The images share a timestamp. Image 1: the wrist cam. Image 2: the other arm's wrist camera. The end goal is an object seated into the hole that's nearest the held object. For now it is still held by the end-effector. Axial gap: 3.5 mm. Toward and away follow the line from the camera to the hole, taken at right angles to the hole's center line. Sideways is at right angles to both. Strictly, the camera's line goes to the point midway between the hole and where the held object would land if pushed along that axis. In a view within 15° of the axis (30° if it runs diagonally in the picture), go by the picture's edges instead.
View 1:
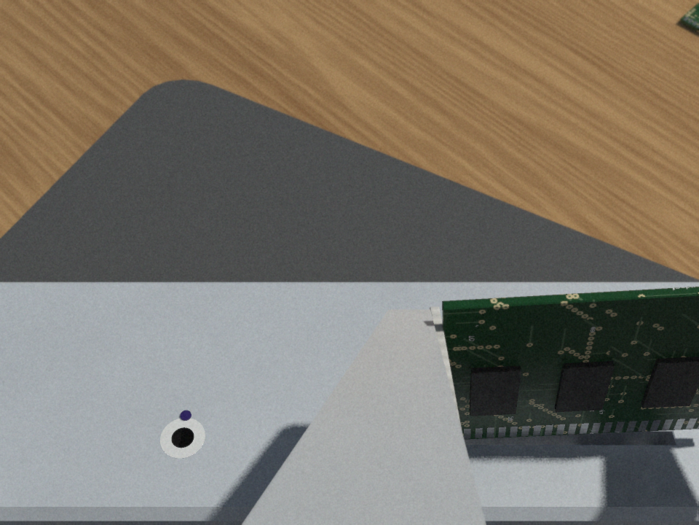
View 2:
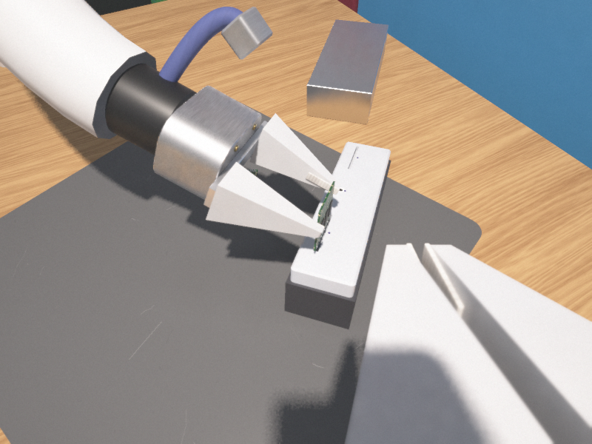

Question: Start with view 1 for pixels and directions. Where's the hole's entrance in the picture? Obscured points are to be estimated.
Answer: (537, 437)
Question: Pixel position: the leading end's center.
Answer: (580, 430)
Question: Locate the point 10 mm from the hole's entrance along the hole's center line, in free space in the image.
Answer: (548, 409)
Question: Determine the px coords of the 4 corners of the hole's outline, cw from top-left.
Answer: (400, 430), (672, 430), (676, 444), (400, 444)
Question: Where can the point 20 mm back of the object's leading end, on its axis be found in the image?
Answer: (596, 367)
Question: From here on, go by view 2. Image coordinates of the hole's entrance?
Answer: (324, 231)
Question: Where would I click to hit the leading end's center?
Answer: (321, 233)
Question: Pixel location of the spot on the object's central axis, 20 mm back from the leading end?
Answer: (324, 214)
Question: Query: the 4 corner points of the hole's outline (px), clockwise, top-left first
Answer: (329, 214), (332, 214), (318, 251), (314, 250)
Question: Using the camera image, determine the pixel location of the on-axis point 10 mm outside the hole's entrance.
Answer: (325, 223)
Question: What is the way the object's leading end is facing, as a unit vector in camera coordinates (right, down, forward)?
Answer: [-0.07, 0.80, 0.60]
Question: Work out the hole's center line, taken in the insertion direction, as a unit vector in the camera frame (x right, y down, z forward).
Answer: [-0.04, 0.75, 0.66]
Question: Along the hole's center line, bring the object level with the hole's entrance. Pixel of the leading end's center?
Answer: (321, 236)
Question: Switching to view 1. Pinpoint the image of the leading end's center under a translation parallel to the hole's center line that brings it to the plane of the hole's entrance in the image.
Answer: (576, 440)
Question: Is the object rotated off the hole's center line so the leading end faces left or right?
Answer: right
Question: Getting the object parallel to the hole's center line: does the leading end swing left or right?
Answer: left
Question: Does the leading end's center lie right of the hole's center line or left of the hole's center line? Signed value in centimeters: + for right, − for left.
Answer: 0.63
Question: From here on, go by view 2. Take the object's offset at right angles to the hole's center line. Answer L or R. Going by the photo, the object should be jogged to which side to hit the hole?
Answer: R
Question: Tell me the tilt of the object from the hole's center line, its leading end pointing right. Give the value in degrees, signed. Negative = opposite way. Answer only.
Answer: -1
